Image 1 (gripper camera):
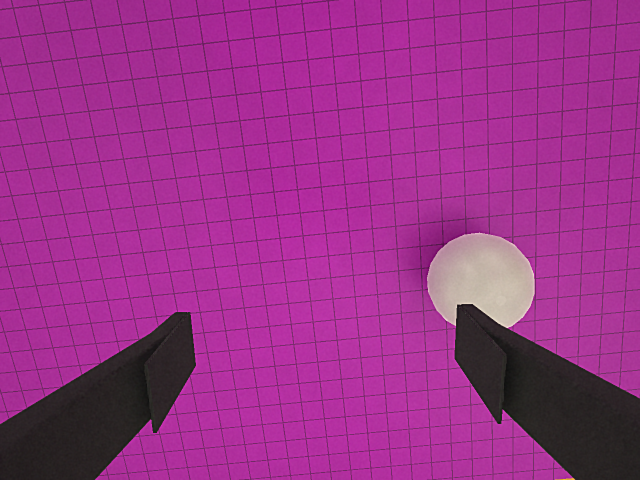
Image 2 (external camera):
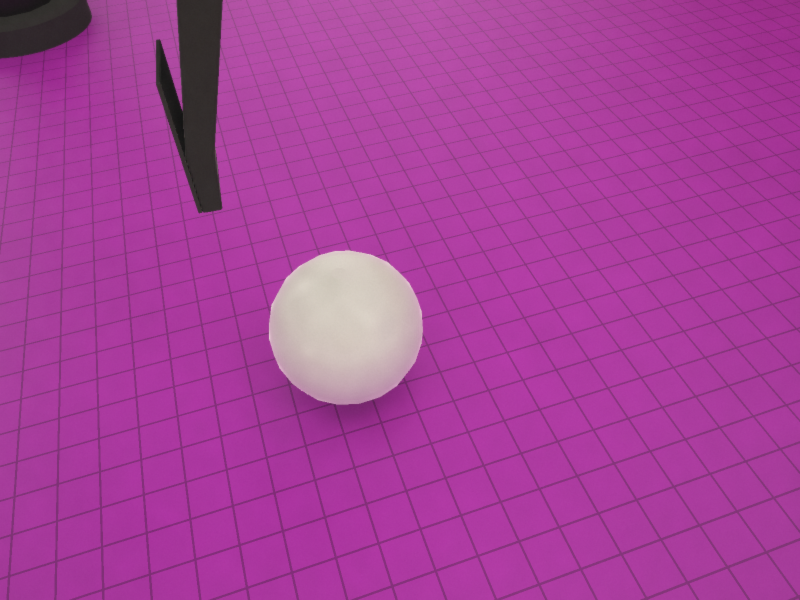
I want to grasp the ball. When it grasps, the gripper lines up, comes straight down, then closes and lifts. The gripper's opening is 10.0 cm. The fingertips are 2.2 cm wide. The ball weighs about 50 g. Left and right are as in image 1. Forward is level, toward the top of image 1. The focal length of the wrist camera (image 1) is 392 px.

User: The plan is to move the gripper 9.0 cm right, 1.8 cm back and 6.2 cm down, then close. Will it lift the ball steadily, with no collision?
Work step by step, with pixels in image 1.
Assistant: Open fingertips: (396, 317) and (578, 312)
Their height above the table: 3.1 cm
Way in: clear.
The fingers overlap it by 2.2 cm from their tips.
Width at the pads: 5.0 cm
Once gripped, the pads press on it about 15° from head-on.
Weight: about 50 g
Center of mass: (478, 282), 1.6 cm horizontally from the middle of where it's gripped
The pads can hold that.
Answer: Yes.
